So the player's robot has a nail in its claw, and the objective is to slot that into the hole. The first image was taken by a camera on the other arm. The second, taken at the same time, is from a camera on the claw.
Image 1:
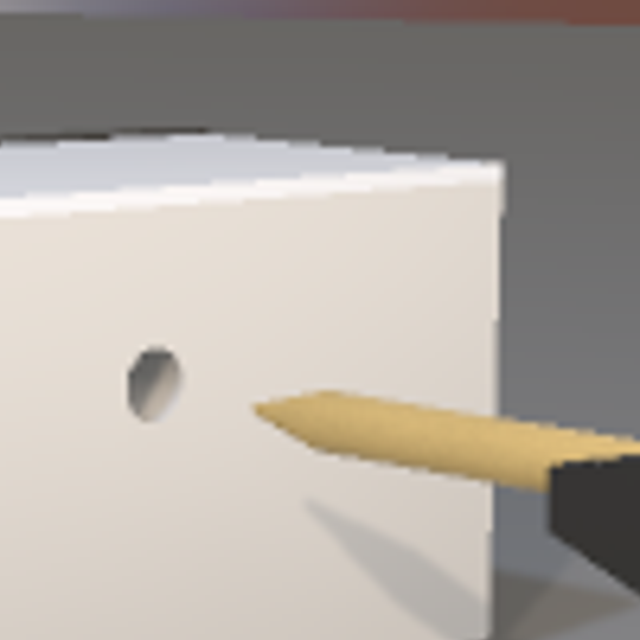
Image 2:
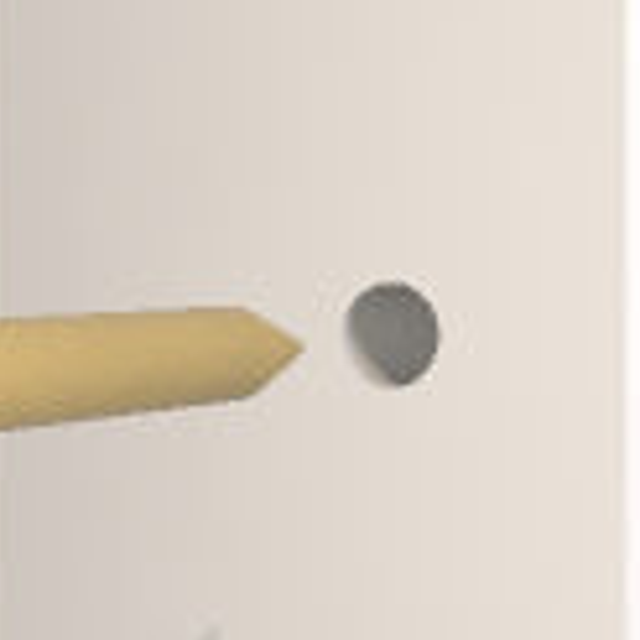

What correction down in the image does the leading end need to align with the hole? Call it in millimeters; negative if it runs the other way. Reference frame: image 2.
-1.1
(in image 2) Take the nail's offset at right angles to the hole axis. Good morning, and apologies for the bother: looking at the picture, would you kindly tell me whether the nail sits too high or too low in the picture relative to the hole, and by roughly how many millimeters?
Too low, by 1.1 mm
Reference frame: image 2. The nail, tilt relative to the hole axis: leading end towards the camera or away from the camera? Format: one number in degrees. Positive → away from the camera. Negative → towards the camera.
0
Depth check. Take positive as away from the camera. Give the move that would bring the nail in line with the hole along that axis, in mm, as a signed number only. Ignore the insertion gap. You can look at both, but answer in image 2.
-0.7
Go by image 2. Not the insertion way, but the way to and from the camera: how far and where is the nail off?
0.7 mm too far from the camera
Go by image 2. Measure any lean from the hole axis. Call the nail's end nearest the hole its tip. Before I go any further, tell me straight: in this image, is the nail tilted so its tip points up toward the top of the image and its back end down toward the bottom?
Yes
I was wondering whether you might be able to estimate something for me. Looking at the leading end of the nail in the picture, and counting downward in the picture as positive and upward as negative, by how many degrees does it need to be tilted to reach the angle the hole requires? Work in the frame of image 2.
+4°
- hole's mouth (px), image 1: x=154, y=385
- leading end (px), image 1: x=254, y=408
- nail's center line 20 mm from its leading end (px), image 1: x=423, y=438
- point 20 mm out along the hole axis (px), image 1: x=306, y=412
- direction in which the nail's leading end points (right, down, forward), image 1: [-0.72, -0.11, 0.68]
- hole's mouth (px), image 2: x=390, y=335
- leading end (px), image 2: x=298, y=347
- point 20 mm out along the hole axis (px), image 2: x=251, y=327
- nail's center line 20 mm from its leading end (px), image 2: x=131, y=362
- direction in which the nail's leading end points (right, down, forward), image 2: [0.31, -0.06, 0.95]
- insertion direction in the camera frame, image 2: [0.30, 0.00, 0.95]
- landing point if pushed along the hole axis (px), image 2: x=380, y=350
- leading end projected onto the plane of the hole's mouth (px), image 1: x=162, y=392
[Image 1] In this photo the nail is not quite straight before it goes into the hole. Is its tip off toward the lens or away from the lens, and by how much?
Toward the lens, 4°
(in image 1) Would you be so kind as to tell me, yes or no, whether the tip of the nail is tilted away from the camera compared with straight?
No
